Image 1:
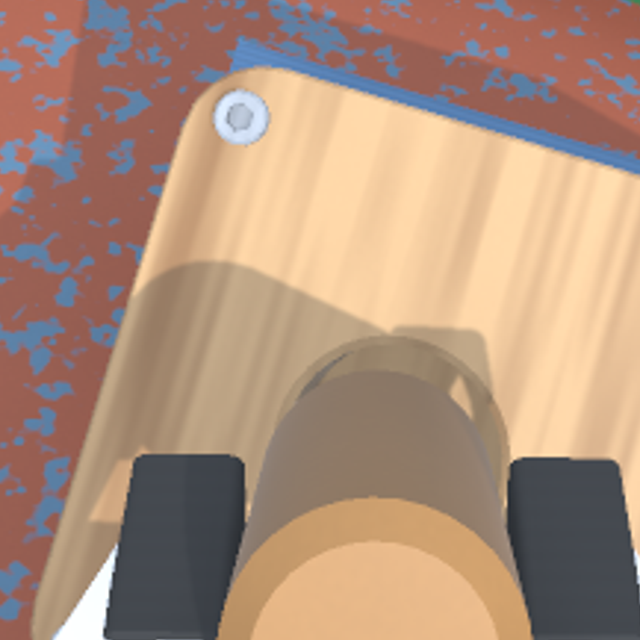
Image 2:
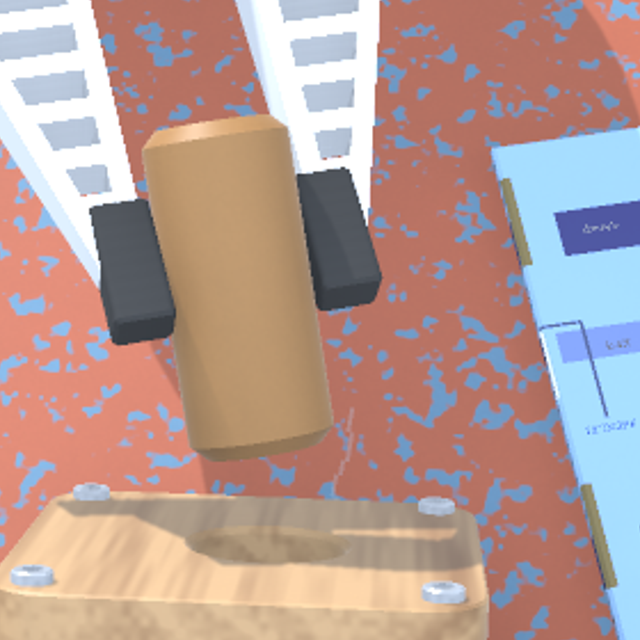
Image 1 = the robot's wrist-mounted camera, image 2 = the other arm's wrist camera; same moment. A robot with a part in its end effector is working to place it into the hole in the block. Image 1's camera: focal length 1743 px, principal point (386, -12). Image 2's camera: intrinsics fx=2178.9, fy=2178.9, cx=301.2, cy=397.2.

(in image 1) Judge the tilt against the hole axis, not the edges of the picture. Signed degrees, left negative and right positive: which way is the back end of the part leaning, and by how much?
+9°
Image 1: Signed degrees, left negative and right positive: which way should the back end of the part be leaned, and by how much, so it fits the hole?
-9°
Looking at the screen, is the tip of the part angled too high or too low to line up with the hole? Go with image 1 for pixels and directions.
Too high
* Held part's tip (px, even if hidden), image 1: (376, 479)
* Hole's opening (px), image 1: (389, 459)
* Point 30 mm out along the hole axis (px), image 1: (323, 516)
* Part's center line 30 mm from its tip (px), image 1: (375, 601)
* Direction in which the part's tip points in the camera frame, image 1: [0.00, 0.02, 1.00]
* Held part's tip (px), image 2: (264, 450)
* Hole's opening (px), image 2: (268, 543)
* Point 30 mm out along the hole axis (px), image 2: (275, 312)
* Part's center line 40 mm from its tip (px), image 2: (214, 139)
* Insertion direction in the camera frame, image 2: [-0.03, 0.99, 0.15]
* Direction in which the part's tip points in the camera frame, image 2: [0.15, 0.98, 0.09]
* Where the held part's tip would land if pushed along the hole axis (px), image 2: (261, 544)
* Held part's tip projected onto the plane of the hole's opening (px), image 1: (399, 459)
